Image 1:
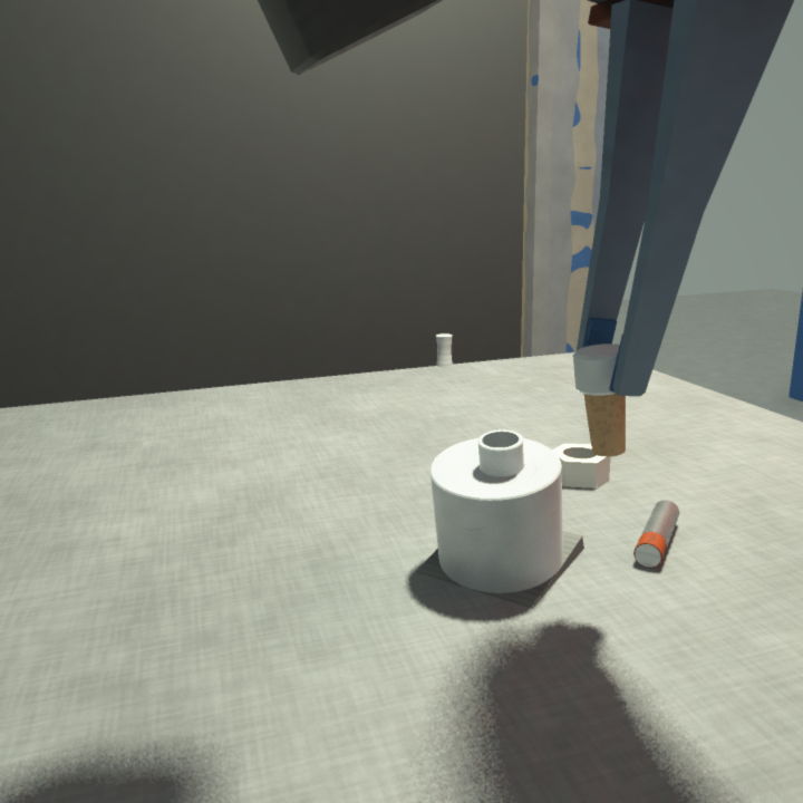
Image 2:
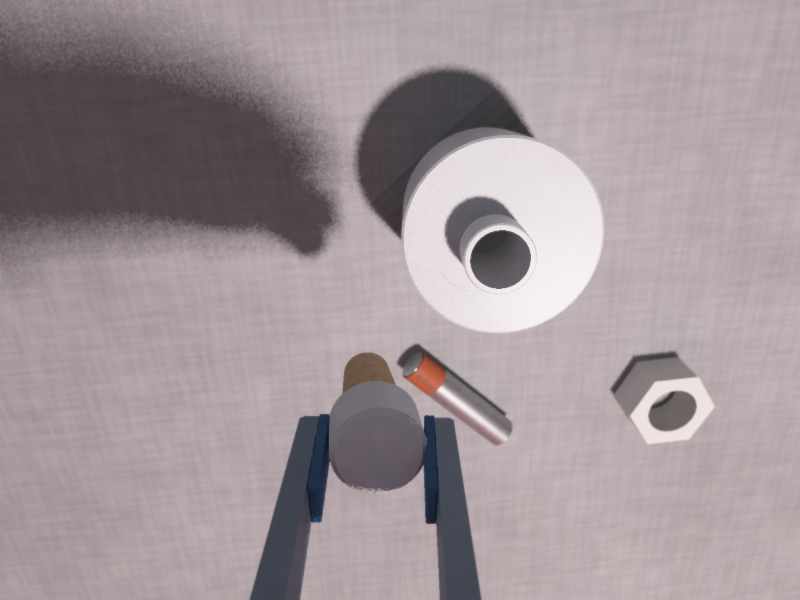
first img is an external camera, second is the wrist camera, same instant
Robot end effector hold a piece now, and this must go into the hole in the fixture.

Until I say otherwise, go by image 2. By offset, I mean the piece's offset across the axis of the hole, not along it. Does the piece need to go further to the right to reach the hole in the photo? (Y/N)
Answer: Y

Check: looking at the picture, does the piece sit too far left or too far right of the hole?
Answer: Too far left

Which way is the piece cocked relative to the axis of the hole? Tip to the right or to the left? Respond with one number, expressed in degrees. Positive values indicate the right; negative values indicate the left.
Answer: -8

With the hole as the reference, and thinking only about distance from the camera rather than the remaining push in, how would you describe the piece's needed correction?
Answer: Closer to the camera

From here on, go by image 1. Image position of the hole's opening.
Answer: x=500, y=439

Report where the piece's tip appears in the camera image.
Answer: x=608, y=450

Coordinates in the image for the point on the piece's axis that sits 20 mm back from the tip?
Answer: x=604, y=392

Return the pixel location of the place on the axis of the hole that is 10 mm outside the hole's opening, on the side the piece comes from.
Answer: x=498, y=414

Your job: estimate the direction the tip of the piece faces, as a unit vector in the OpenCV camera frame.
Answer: [0.15, 0.95, 0.27]

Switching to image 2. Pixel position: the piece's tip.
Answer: x=366, y=373

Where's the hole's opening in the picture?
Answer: x=500, y=259

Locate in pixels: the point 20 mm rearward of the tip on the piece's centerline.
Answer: x=373, y=415

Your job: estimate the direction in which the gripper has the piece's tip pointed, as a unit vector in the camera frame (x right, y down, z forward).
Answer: [-0.12, -0.31, 0.94]

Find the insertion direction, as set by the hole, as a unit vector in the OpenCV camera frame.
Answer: [0.02, -0.32, 0.95]

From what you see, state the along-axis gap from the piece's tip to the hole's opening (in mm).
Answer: 3.3

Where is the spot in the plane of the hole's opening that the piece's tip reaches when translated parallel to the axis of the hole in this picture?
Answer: x=367, y=367

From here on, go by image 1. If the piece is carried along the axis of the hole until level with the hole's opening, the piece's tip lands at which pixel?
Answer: x=608, y=459

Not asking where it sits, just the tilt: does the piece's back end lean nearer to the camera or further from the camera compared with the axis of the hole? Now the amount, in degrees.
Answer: 7° further

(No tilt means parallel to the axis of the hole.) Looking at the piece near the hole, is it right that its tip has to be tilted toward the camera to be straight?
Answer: No
